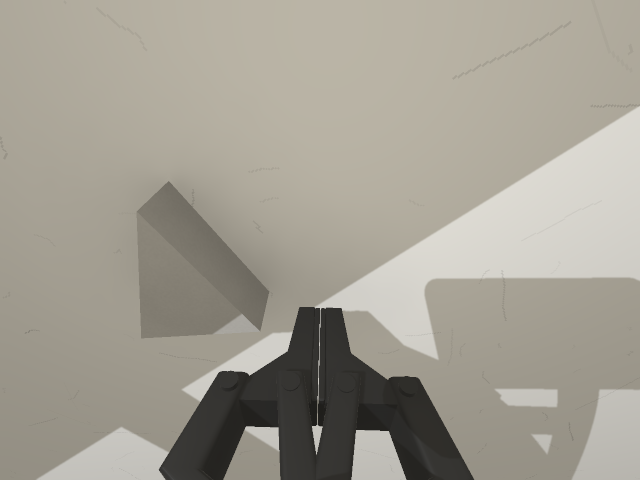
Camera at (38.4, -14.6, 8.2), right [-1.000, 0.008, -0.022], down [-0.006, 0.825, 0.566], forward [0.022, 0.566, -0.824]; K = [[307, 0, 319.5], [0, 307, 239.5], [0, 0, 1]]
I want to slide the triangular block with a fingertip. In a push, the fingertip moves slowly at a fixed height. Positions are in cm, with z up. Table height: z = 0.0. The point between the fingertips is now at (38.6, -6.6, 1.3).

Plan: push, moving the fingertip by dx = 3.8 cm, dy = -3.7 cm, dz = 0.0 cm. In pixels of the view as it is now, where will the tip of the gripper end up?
(177, 227)

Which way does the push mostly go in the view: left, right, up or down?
left

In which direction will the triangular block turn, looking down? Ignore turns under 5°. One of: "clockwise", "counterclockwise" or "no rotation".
counterclockwise
